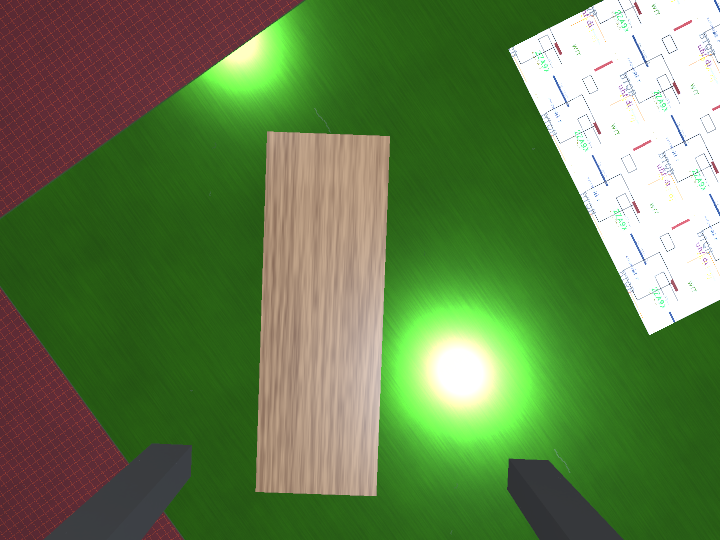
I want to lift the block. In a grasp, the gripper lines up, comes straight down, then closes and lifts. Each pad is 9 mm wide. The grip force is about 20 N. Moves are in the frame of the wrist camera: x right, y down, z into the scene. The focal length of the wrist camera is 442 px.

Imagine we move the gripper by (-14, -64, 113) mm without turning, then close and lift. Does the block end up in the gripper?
Yes
